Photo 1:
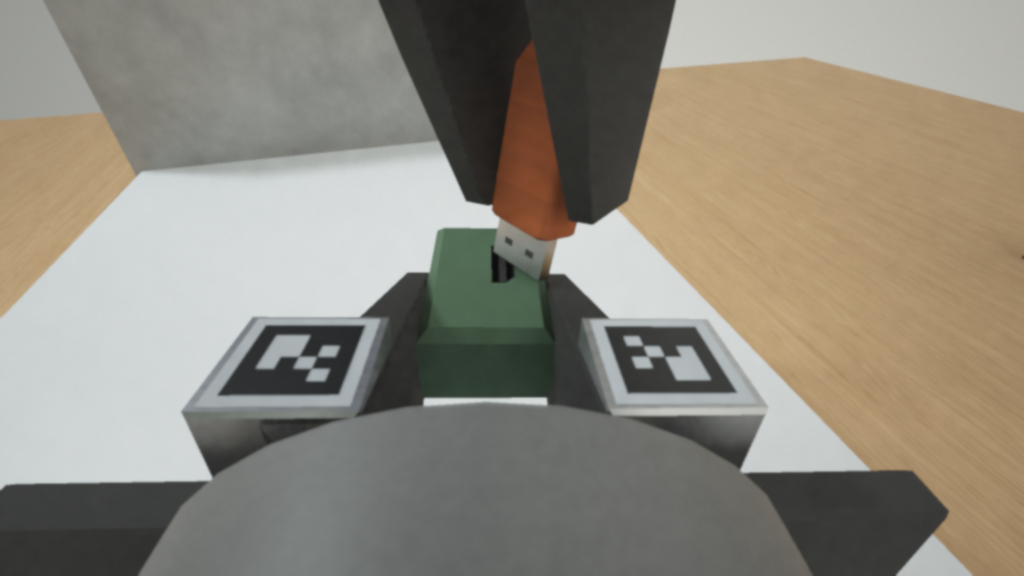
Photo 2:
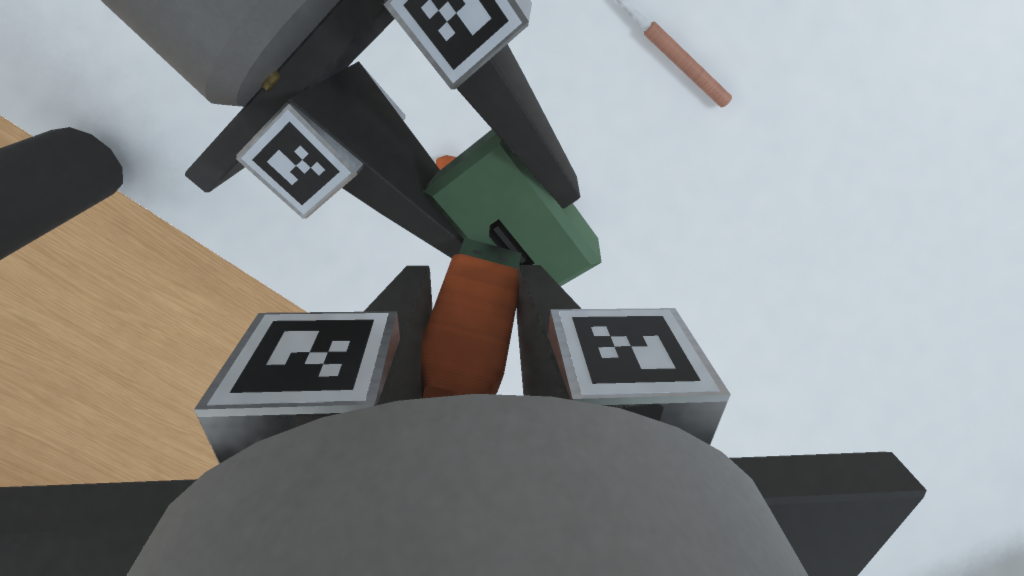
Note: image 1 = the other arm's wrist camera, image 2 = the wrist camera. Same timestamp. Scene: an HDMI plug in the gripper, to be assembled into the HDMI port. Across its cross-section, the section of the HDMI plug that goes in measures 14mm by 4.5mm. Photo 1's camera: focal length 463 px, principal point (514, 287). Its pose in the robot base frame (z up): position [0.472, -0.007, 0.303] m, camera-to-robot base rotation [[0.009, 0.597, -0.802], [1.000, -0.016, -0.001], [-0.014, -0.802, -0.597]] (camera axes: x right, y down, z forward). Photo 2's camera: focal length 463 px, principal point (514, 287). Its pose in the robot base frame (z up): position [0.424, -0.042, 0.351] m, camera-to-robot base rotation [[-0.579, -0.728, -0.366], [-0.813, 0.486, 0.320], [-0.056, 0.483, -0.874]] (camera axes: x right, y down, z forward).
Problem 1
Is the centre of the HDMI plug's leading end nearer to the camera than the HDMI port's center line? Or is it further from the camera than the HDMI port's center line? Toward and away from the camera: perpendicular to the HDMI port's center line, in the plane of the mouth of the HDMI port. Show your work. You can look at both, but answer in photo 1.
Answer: Photo 1: tip at (522, 264), HDMI port at (502, 263)
Photo 2: tip at (491, 251), HDMI port at (509, 246)
Let g be the gap along the axis, d the offset away from photo 1's camera, and s the offset to the right in photo 1
s ≈ 4.2 mm
In photo 1 it looks -0.2 mm out along the axis: 0.84 g + 0.54 d - 0.01 s = -0.2
In photo 2 it looks -4.0 mm across the axis (right is positive): 0.71 d - 0.7 s = -4.0
Solving: g = 0.8 mm, d = -1.5 mm
=> Nearer

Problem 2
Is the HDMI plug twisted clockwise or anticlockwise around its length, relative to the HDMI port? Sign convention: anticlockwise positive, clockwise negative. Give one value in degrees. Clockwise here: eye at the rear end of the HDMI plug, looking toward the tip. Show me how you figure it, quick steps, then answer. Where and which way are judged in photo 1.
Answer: Across its tip, its midline runs from (501, 250) to (546, 280)
Matched to the HDMI port, that would run from (520, 250) to (525, 280)
So it's rolled about 38° anticlockwise
=> 38

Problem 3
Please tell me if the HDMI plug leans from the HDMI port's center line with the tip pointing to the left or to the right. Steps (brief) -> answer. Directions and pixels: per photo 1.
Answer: Tip at (522, 264)
20 mm back along its center line: (543, 168)
If it were straight, that would be at (528, 171)
The difference has a component of 14.9 px to the right
At about 5.48 px/mm, that's 14.9 / 5.48 = 2.7 mm
Its rear end leans asin(2.7 / 20) = 8° that way, so its tip points to the left
=> Left

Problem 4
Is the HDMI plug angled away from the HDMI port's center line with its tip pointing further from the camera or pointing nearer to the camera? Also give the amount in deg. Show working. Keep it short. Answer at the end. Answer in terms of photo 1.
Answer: Tip at (522, 264)
20 mm back along its center line: (543, 168)
If it were straight, that would be at (528, 171)
The difference has a component of 5.5 px further from the camera
At about 2.08 px/mm, that's 5.5 / 2.08 = 2.6 mm
Its rear end leans asin(2.6 / 20) = 7° that way, so its tip points nearer to the camera
=> 7° nearer
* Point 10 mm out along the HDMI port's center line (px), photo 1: (503, 220)
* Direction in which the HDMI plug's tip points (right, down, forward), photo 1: [-0.18, 0.87, 0.47]
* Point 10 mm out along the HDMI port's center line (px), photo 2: (504, 266)
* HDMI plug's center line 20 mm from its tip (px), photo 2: (475, 310)
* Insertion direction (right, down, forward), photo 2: [0.09, -0.52, 0.85]
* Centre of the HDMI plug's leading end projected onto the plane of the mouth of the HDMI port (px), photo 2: (491, 250)
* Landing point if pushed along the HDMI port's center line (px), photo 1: (522, 267)

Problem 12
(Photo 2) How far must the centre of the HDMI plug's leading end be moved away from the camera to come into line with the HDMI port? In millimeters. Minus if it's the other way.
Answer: -2.2

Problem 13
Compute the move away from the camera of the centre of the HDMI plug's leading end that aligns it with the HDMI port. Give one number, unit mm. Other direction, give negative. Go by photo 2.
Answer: -2.2
